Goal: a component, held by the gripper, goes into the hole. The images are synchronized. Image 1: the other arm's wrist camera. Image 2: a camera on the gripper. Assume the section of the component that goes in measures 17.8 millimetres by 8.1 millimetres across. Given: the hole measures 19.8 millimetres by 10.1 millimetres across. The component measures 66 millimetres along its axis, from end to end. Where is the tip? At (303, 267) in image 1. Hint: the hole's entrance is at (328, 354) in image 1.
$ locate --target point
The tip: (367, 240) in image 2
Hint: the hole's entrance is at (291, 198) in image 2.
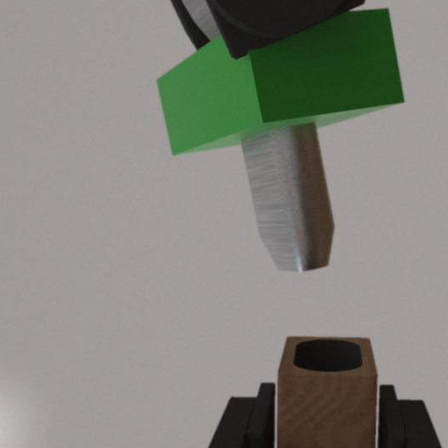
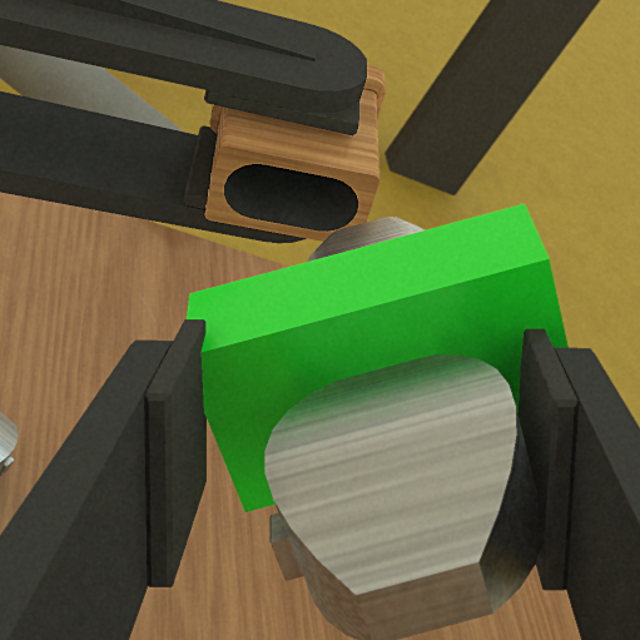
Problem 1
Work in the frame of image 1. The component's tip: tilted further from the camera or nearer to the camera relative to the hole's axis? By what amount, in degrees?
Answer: 1 degree nearer
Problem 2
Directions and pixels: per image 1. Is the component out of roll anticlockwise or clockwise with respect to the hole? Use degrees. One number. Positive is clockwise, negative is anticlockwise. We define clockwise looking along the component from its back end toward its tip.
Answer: -29
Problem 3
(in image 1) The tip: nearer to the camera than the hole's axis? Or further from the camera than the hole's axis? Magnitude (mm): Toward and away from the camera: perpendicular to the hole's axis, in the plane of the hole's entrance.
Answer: 10.1 mm further
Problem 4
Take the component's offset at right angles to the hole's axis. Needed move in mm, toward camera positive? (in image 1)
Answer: 10.1 mm
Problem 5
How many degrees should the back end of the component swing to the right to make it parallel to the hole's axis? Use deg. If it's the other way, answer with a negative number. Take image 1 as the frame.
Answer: 12
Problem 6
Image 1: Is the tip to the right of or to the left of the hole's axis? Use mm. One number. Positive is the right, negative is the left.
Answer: -4.1
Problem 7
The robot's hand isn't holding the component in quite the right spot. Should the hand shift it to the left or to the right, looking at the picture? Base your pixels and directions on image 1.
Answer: It should shift it to the right.
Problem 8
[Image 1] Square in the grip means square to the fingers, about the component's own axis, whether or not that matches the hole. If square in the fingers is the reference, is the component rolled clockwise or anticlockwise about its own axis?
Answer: anticlockwise
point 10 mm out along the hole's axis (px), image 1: (329, 288)
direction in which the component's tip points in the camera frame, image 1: [0.18, 0.98, 0.12]
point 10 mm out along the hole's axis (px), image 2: (289, 242)
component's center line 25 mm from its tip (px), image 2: (383, 339)
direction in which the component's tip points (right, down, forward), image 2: [-0.12, -0.44, 0.89]
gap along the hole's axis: 11.8 mm
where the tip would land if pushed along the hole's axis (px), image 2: (365, 188)
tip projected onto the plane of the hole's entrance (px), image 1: (302, 338)
